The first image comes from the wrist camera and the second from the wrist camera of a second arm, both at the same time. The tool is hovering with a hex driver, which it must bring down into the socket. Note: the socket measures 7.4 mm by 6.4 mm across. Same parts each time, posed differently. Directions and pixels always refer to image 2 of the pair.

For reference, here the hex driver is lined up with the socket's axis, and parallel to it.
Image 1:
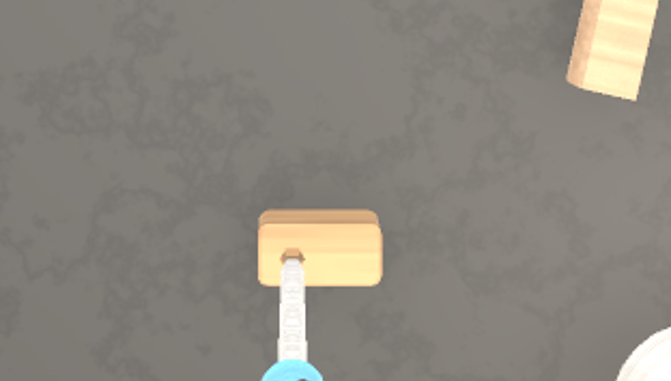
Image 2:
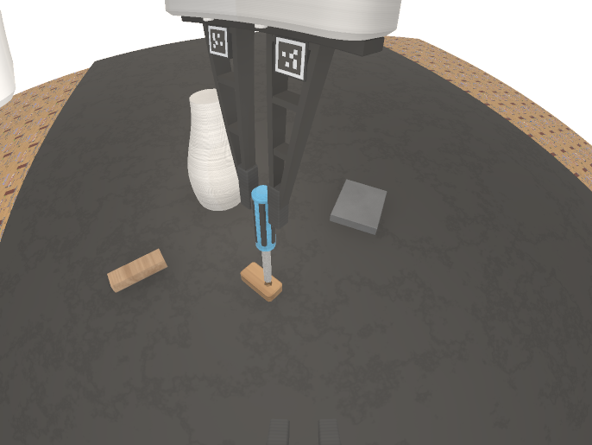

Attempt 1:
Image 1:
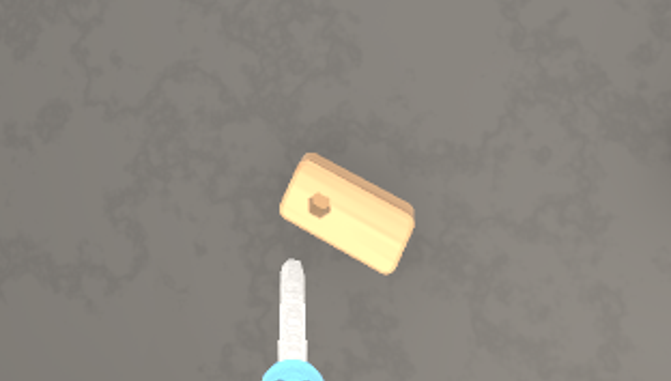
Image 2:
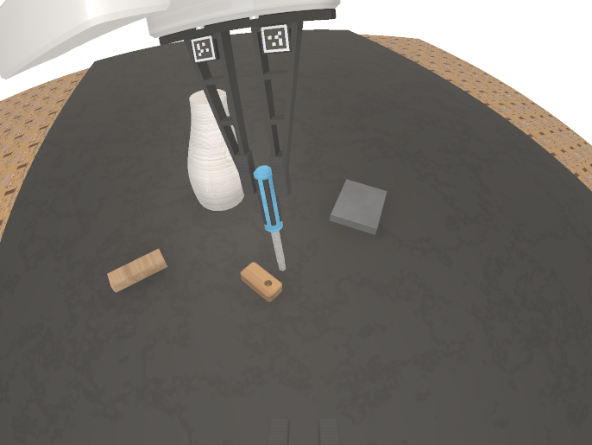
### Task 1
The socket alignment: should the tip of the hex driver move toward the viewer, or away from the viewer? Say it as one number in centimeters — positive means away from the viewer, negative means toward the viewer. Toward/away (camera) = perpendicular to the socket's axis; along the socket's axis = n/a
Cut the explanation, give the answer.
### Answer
-1.48
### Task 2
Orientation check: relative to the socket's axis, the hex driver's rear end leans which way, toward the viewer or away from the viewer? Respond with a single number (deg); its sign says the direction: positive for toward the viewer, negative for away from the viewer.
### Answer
-8.8
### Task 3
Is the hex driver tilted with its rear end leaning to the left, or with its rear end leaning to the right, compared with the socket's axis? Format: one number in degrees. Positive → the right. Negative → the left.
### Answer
-7.9
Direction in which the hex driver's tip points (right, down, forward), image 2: [0.09, 0.81, 0.59]

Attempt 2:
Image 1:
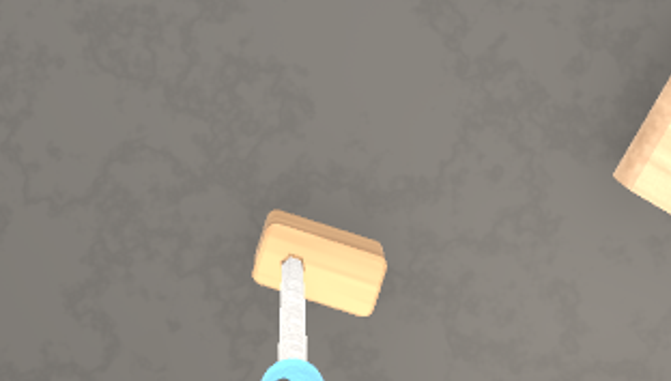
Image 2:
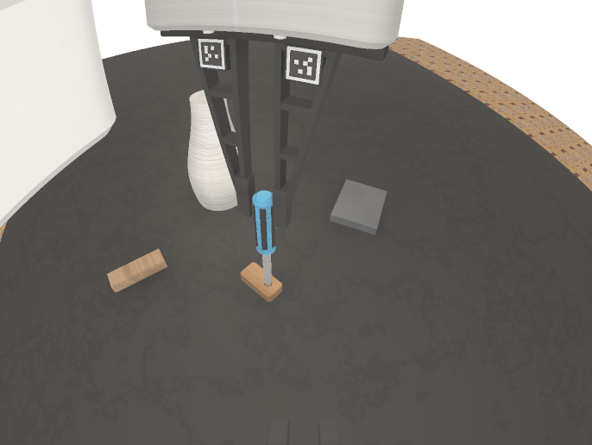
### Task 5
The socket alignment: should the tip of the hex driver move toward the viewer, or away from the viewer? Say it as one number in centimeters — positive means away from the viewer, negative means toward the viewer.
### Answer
0.00
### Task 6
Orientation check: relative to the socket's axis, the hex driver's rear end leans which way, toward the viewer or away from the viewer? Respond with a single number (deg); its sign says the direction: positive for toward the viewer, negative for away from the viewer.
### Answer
-0.2
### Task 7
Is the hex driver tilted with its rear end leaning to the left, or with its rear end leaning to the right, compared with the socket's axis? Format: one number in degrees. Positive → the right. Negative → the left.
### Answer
0.2
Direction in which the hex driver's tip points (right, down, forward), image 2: [-0.06, 0.72, 0.69]

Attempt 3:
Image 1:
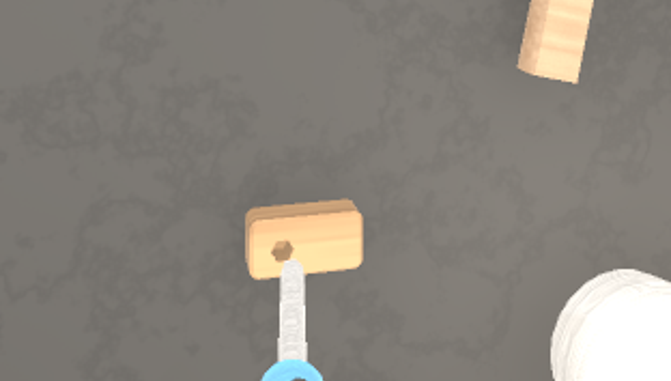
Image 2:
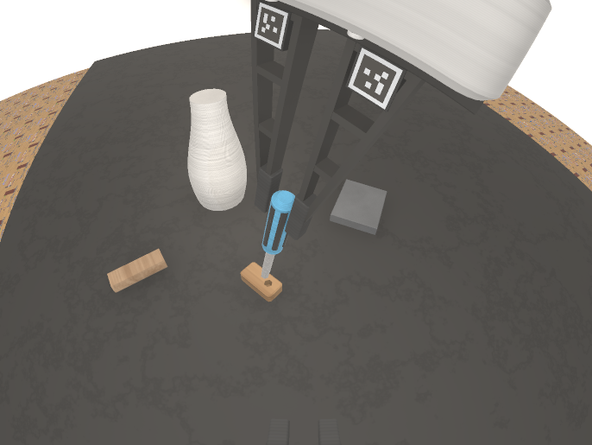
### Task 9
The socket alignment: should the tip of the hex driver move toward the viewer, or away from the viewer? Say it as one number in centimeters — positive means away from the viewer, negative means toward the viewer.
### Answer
0.29
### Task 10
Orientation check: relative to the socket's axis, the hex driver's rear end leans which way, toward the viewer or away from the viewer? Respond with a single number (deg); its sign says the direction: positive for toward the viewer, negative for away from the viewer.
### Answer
8.6
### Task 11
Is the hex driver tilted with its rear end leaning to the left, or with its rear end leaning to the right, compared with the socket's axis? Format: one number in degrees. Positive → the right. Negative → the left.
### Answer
7.9
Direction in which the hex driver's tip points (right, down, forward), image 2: [-0.21, 0.61, 0.77]

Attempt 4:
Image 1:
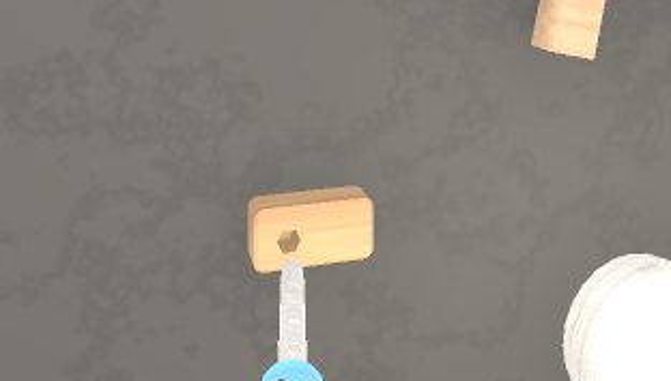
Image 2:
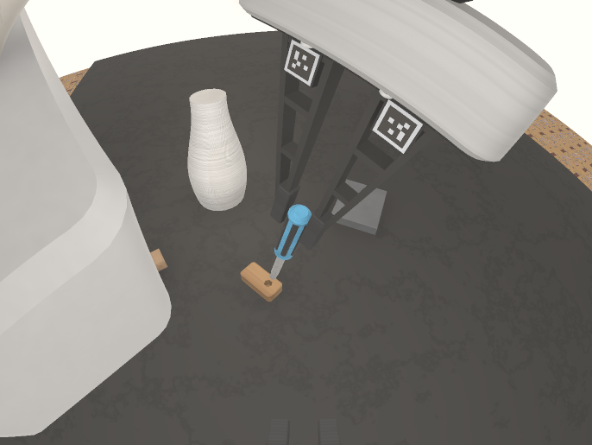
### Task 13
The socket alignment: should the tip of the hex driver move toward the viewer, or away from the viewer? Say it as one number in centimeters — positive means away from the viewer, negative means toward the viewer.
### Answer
-0.50
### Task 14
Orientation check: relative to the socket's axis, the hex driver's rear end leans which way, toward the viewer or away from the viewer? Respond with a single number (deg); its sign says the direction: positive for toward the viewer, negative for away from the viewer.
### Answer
10.5
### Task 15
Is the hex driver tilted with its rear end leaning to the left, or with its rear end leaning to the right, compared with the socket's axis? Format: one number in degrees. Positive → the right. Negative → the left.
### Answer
9.9
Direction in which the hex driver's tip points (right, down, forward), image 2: [-0.25, 0.58, 0.78]
